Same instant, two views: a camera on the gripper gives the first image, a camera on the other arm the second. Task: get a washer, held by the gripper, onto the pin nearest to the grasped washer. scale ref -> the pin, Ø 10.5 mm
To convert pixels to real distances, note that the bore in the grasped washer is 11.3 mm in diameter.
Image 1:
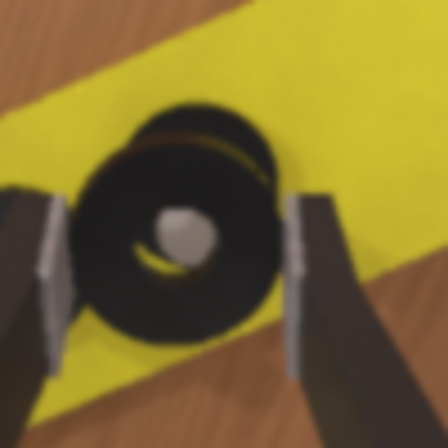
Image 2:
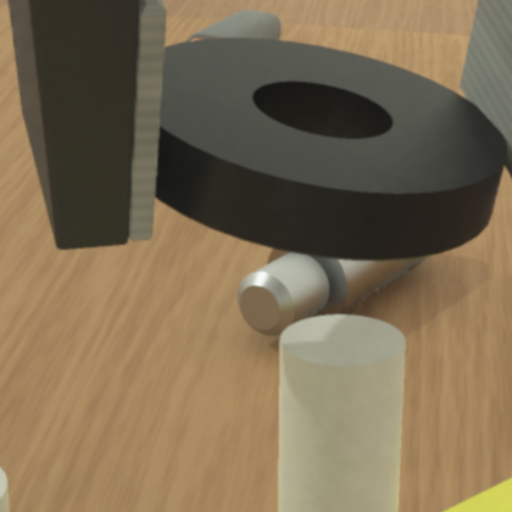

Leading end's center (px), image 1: (174, 234)
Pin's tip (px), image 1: (192, 232)
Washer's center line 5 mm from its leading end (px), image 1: (177, 246)
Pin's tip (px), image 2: (343, 339)
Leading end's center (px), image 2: (311, 174)
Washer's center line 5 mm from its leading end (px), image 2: (321, 118)
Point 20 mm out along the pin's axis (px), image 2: (349, 110)
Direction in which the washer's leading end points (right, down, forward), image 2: [-0.24, 0.87, 0.44]
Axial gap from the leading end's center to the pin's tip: 14.0 mm
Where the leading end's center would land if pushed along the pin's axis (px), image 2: (308, 330)
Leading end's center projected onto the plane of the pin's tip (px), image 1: (177, 215)
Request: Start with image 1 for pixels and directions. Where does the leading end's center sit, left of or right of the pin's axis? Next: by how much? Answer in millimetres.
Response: Left, 2.2 mm
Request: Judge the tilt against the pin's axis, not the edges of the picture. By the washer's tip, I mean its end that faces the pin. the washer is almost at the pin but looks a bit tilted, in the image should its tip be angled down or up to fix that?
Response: its tip should be angled down.
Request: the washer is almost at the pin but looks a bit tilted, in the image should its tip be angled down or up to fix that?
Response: its tip should be angled down.
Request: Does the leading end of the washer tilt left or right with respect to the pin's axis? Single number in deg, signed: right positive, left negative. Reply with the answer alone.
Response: -6.9
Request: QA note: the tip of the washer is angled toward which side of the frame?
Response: Left
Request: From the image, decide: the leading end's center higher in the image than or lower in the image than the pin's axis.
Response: Higher
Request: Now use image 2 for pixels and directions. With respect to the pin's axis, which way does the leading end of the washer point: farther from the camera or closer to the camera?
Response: Farther
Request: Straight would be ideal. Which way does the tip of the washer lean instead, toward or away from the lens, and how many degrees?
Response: Away from the lens, 5.1°
